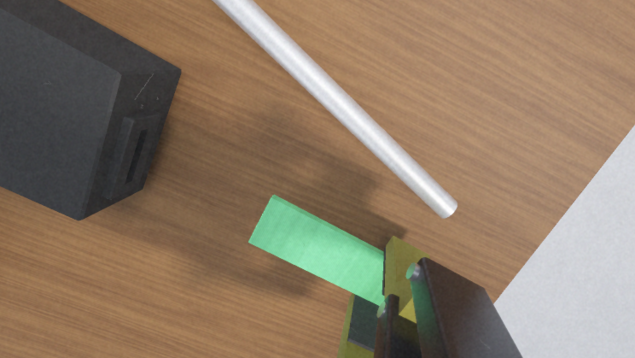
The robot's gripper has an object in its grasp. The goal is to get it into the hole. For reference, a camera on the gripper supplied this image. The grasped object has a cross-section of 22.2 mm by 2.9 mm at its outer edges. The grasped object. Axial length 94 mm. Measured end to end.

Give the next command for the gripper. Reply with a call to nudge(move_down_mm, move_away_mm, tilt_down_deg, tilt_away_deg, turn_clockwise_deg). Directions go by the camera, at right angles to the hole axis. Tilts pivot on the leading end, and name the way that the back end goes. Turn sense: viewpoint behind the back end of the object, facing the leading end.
nudge(0.0, 0.0, 0, 0, 0)
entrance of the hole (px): (136, 157)
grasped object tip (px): (260, 218)
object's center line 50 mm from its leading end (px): (374, 275)
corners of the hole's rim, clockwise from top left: (141, 130), (148, 128), (131, 181), (124, 184)
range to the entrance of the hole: 14.0 cm

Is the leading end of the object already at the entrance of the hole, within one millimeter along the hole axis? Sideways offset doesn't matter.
no
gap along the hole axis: 0.047 m
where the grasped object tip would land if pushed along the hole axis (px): (136, 157)
